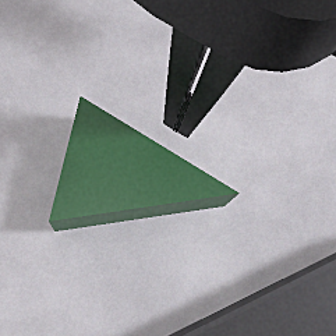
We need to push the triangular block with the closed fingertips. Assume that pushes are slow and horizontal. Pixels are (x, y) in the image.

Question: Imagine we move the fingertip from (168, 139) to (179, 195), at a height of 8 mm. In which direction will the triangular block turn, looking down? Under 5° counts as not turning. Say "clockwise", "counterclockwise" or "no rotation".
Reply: clockwise
